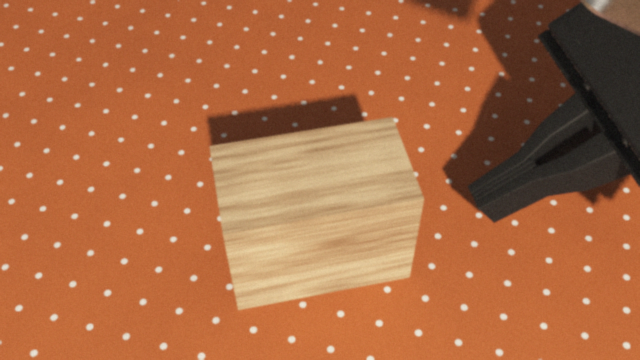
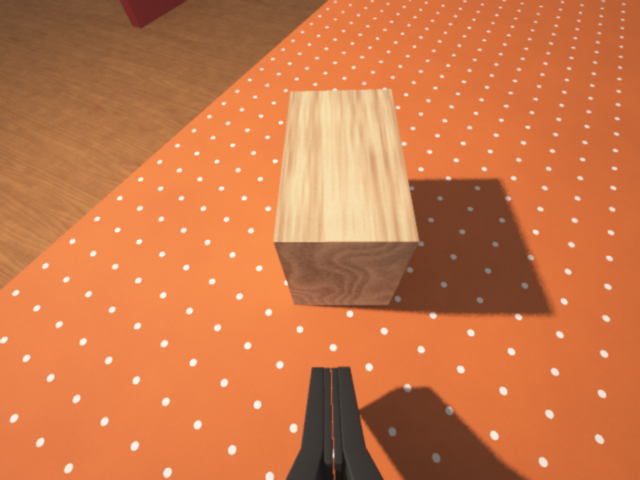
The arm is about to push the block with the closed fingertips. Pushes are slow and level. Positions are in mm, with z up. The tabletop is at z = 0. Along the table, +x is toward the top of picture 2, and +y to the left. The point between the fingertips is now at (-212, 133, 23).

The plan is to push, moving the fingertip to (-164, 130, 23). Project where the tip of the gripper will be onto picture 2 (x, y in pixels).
(337, 269)

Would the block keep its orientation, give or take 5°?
Yes

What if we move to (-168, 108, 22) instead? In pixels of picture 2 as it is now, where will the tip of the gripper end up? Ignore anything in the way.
(385, 277)

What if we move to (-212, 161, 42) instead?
(246, 378)

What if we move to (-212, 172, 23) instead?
(229, 386)

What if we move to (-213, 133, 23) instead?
(331, 387)

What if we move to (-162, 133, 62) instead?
(328, 214)
